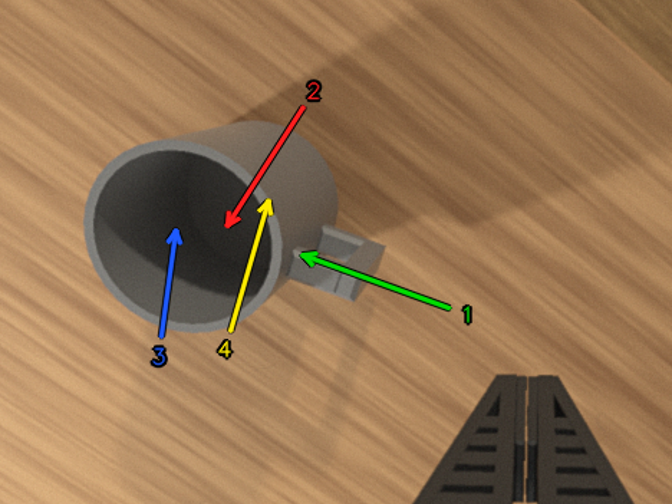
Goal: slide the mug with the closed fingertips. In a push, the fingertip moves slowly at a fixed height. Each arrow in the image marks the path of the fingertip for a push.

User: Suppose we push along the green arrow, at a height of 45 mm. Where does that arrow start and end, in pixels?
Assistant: From (449, 308) to (303, 255)

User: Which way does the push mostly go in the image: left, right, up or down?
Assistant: left

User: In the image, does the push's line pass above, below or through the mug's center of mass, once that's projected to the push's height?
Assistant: Through it

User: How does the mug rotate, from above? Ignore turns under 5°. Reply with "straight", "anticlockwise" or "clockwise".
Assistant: straight
